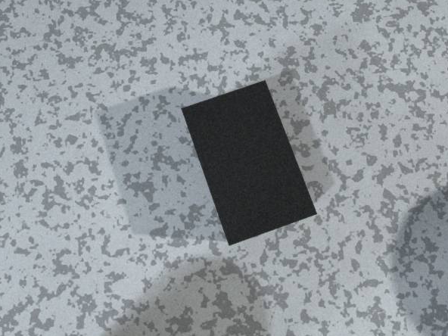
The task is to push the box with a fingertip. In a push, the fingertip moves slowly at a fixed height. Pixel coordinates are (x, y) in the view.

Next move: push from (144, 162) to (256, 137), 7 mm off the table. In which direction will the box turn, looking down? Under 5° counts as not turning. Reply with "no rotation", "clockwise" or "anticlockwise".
clockwise
